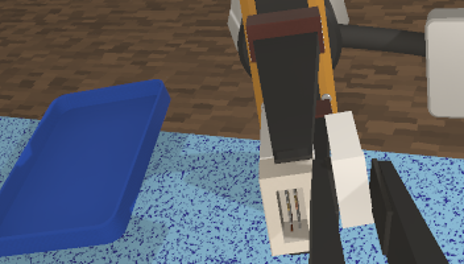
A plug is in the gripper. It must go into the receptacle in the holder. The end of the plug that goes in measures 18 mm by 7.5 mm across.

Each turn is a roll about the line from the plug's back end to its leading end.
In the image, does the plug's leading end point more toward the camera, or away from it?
Away

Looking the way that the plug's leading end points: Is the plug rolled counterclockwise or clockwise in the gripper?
Counterclockwise

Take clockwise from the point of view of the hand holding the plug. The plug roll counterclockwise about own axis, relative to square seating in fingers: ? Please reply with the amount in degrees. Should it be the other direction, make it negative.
+12
